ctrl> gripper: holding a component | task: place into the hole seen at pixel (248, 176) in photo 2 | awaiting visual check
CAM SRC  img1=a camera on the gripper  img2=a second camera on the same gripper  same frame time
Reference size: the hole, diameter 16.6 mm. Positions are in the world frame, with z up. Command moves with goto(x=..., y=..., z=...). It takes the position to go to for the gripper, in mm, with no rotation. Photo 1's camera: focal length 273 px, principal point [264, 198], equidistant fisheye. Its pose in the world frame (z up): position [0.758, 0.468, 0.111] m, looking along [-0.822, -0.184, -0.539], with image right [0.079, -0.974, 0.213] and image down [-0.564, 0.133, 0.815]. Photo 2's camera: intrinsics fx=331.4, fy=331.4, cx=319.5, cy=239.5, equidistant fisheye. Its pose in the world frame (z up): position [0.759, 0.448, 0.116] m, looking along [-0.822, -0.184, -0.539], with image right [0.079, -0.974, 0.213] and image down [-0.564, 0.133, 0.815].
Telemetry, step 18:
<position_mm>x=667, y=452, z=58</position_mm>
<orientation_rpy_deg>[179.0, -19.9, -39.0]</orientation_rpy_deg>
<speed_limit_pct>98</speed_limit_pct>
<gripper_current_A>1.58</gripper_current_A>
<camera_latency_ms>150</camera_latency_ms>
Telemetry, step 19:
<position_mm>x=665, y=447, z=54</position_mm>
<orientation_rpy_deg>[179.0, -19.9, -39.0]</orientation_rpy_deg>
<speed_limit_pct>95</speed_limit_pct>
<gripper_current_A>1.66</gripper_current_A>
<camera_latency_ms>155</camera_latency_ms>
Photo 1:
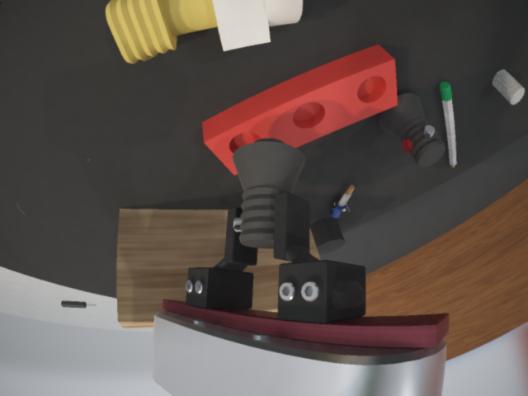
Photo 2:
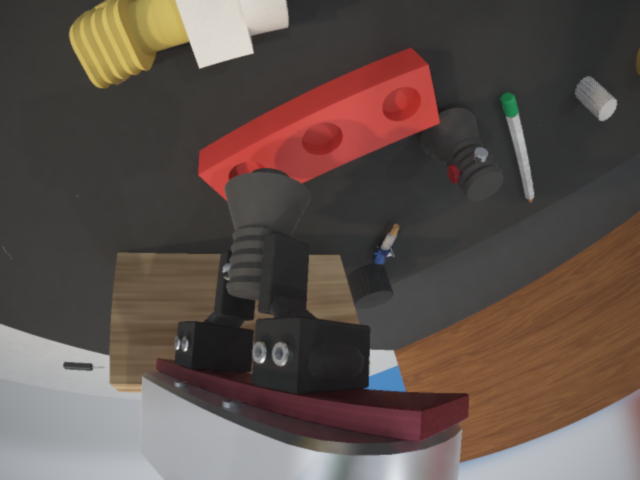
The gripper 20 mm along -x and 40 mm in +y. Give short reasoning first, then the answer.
Now at x=665, y=447, z=54
Move by x=-20, y=40, z=0
x: 665 - 20 = 645
y: 447 + 40 = 487
z: 54 + 0 = 54
=> goto(x=645, y=487, z=54)

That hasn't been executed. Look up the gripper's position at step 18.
x=667, y=452, z=58

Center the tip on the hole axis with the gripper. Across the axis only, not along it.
goto(x=654, y=455, z=54)
